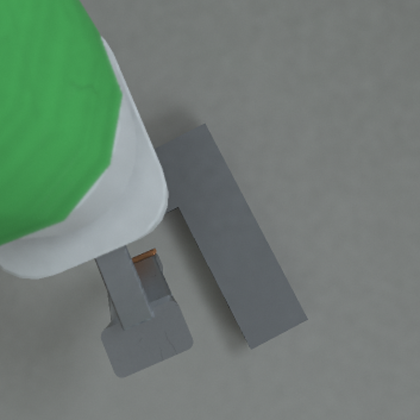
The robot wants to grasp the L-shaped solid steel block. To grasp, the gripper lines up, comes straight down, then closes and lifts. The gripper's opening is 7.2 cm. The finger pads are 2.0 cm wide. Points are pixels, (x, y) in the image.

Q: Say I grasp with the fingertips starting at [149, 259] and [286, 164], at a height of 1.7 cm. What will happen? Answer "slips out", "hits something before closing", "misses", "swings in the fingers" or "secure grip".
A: misses
